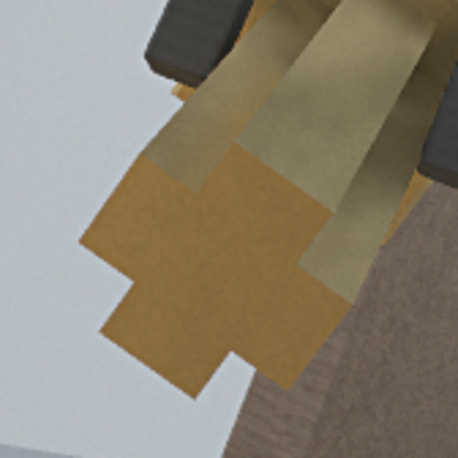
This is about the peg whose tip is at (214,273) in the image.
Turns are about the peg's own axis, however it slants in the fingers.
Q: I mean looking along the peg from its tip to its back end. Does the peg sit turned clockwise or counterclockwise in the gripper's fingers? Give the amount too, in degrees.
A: 16 degrees clockwise
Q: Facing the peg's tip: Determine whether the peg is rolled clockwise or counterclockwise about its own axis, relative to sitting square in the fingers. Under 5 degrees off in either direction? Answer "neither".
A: Clockwise
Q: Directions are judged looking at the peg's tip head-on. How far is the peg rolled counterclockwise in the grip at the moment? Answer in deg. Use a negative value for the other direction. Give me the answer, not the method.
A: -16
